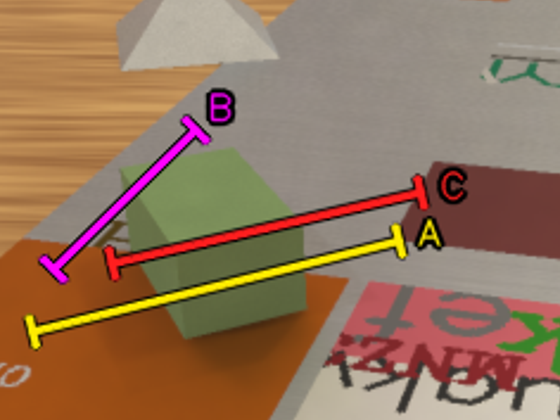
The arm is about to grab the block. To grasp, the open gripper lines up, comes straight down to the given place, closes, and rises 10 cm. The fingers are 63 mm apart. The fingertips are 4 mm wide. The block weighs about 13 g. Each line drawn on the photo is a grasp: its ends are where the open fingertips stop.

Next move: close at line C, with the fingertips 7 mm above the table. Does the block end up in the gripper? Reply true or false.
true
